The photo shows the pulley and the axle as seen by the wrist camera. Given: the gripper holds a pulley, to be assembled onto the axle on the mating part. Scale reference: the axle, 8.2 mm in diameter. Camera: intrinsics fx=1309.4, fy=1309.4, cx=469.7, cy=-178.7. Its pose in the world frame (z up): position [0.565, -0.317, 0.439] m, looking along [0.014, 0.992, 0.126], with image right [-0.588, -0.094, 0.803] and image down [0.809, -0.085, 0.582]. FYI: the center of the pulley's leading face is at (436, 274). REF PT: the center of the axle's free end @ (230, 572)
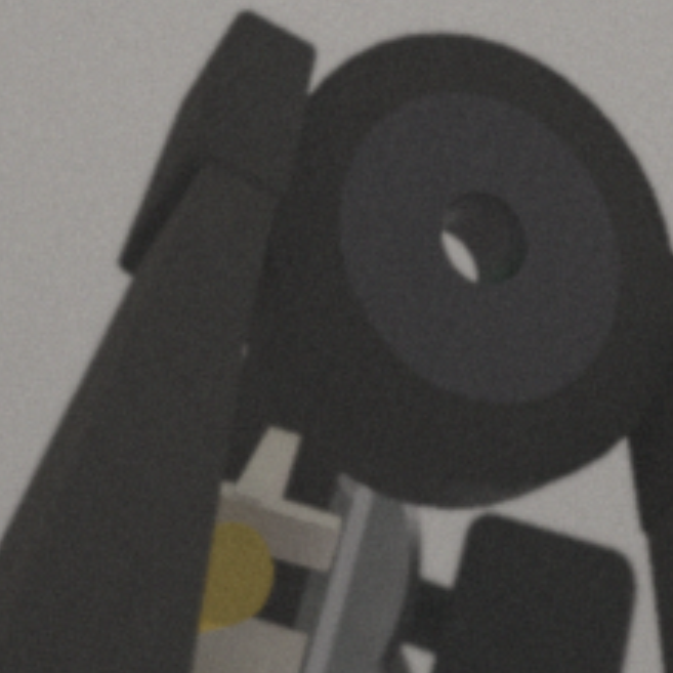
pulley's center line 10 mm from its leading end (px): (478, 242)
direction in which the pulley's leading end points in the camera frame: [-0.44, 0.57, 0.70]
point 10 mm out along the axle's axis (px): (271, 559)
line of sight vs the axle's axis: 21 degrees
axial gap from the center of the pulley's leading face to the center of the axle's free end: 0.29 cm
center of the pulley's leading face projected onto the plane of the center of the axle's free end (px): (424, 281)
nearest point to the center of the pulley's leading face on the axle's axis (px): (241, 568)

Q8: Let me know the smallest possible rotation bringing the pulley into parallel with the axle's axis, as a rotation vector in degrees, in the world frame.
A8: [-2, 2, 1]

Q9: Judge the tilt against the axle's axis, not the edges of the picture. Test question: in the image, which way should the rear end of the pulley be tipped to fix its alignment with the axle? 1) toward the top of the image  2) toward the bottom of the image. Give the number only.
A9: 2

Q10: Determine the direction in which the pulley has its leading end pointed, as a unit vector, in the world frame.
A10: [0.73, 0.68, 0.06]

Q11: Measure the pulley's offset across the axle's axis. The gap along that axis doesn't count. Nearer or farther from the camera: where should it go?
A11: nearer

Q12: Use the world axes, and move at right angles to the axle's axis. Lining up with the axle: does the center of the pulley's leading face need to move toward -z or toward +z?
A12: -z
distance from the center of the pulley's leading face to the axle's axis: 3.46 cm
